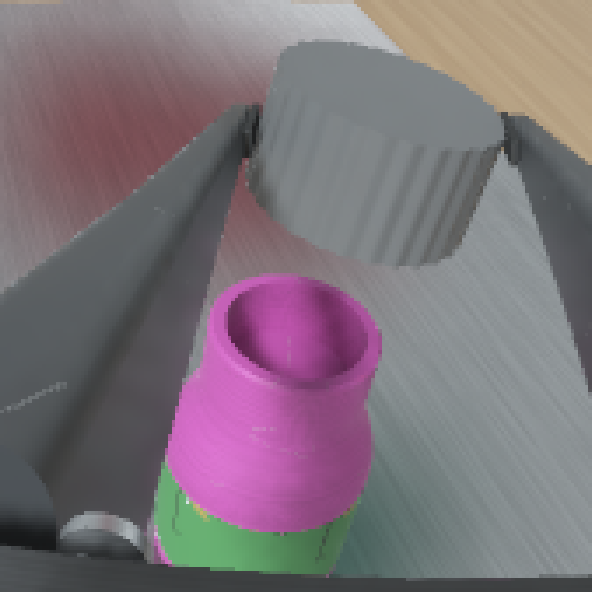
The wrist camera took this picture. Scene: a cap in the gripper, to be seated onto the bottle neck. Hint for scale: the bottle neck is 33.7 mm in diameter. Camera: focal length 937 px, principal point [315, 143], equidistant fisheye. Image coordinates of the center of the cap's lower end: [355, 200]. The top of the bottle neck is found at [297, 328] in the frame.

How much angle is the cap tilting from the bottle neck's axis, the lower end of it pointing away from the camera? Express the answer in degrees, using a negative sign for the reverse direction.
-6
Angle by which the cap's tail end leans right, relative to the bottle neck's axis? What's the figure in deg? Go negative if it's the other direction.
5
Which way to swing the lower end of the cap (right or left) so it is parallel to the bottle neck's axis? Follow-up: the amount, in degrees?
5 degrees right
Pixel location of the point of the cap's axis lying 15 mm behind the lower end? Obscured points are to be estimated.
[382, 123]
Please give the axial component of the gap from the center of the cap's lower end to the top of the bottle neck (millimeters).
32.0
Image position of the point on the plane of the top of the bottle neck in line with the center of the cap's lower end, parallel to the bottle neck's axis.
[319, 338]
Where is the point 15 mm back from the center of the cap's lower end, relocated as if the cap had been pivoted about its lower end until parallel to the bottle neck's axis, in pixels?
[374, 125]
